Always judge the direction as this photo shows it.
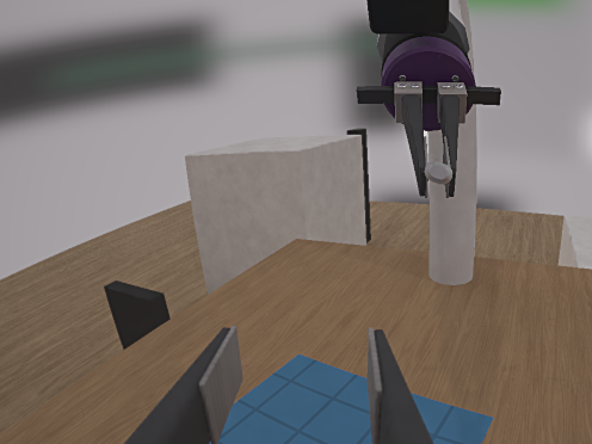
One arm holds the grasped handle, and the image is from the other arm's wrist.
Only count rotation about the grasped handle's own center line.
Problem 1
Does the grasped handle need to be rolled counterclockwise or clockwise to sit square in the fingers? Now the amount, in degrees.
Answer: Counterclockwise, 17.3°

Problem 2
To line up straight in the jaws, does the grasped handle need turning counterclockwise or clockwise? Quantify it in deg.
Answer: Counterclockwise, 17.3°

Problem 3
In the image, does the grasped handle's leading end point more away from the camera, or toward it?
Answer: Toward
